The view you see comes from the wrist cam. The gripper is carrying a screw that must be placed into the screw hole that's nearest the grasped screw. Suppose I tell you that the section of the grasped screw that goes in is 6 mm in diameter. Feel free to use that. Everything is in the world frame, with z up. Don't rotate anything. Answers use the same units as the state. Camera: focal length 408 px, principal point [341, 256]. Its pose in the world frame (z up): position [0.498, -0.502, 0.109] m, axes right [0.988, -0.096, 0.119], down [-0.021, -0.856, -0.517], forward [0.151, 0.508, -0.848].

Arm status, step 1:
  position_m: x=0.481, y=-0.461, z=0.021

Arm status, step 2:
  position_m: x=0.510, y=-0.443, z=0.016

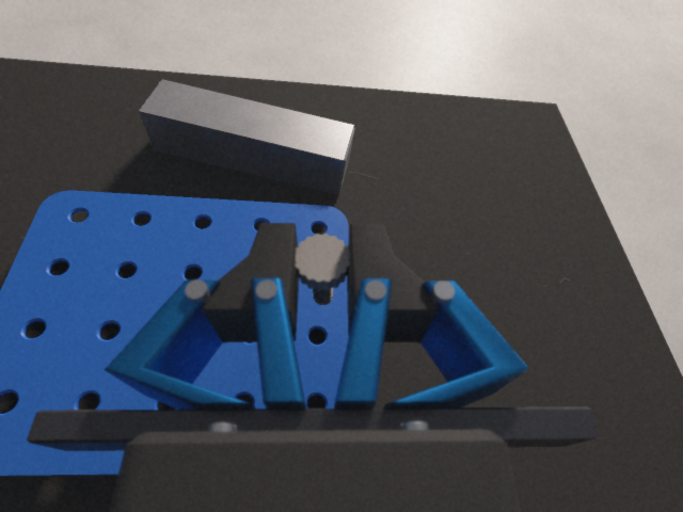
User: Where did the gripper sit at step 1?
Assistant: x=0.481, y=-0.461, z=0.021

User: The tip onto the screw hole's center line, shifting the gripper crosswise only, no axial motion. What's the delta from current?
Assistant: x=0.000, y=-0.003, z=0.000
